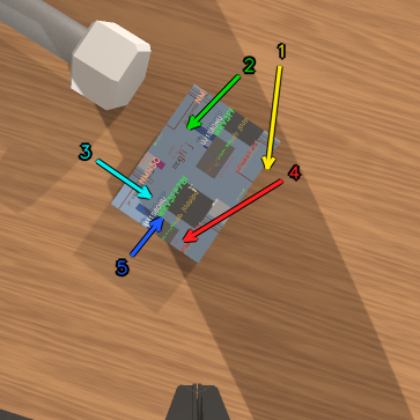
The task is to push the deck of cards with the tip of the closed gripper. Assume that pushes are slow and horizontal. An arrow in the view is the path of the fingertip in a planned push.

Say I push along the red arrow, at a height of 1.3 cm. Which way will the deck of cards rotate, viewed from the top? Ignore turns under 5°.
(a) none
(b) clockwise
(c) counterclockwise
b

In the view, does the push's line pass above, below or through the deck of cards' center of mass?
Below it

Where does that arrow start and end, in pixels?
From (280, 181) to (185, 239)
